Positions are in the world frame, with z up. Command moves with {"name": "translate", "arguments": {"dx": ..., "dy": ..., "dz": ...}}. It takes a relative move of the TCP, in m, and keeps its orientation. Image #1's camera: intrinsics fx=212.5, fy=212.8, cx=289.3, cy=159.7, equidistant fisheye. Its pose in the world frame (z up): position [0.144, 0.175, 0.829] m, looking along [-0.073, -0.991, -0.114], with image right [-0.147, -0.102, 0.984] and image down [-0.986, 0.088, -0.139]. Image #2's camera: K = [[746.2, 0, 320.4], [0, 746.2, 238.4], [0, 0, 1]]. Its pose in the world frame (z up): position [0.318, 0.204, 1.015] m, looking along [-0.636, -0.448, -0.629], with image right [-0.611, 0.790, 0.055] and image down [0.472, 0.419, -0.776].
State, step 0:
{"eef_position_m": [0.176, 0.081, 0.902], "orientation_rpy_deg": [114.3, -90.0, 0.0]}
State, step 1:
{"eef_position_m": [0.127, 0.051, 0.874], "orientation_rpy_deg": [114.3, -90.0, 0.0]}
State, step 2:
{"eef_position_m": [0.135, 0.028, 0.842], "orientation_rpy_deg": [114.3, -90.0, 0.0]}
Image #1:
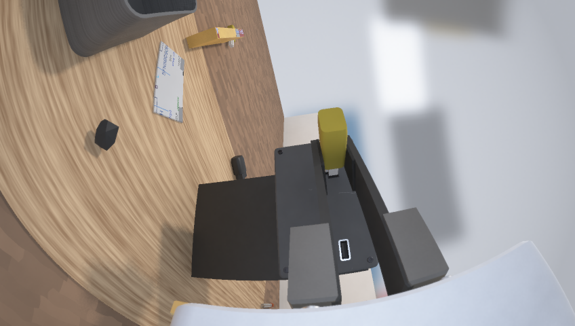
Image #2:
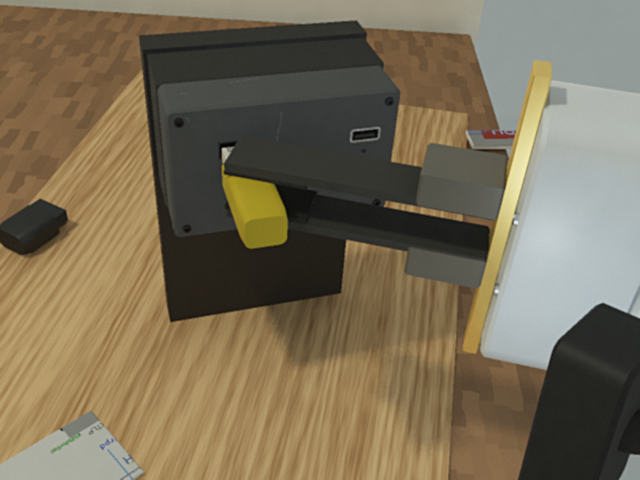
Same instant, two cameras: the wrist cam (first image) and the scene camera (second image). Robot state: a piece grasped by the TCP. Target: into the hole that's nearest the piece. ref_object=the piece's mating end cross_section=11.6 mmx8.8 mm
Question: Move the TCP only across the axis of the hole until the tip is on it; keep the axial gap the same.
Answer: {"name": "translate", "arguments": {"dx": 0.000, "dy": 0.000, "dz": 0.000}}
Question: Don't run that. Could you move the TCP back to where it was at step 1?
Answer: {"name": "translate", "arguments": {"dx": -0.008, "dy": 0.023, "dz": 0.032}}
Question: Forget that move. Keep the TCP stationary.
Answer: {"name": "translate", "arguments": {"dx": 0.000, "dy": 0.000, "dz": 0.000}}
